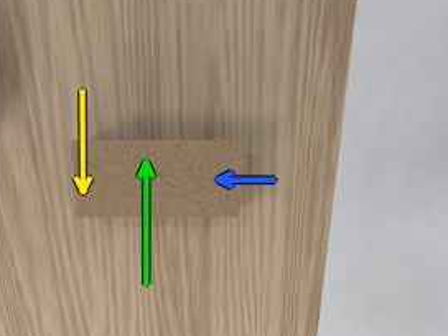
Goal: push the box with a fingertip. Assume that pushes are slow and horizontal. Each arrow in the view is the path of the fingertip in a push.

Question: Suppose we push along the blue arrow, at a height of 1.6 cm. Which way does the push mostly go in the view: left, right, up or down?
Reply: left

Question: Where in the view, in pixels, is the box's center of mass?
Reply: (157, 179)

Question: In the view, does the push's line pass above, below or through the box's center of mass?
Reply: Through it

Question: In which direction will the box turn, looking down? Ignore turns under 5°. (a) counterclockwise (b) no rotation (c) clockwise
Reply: b
